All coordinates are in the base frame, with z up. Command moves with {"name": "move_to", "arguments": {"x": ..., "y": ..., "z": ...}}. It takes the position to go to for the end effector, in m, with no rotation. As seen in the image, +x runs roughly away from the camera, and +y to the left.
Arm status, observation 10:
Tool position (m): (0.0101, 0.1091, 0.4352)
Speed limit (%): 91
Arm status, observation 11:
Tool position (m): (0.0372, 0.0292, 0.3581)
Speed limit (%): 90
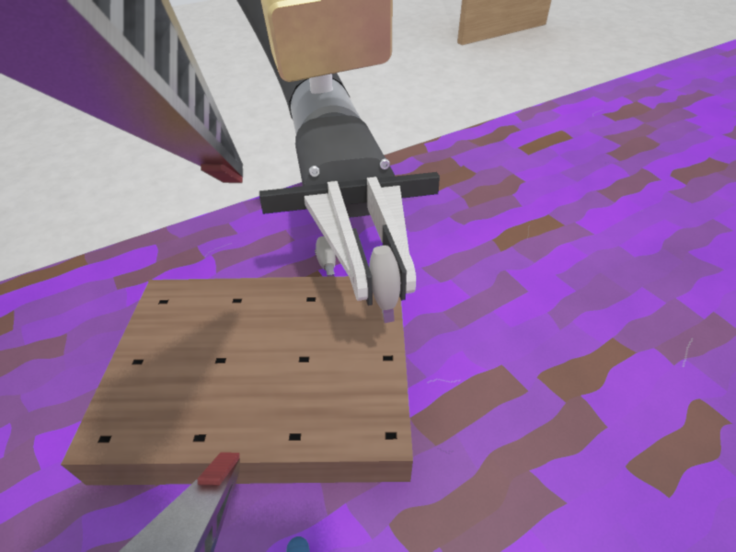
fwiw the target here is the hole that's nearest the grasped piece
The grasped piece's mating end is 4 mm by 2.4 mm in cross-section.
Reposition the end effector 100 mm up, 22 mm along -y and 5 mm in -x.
{"name": "move_to", "arguments": {"x": 0.0322, "y": 0.0072, "z": 0.4581}}
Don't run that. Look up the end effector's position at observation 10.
(0.0101, 0.1091, 0.4352)
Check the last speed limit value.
90%
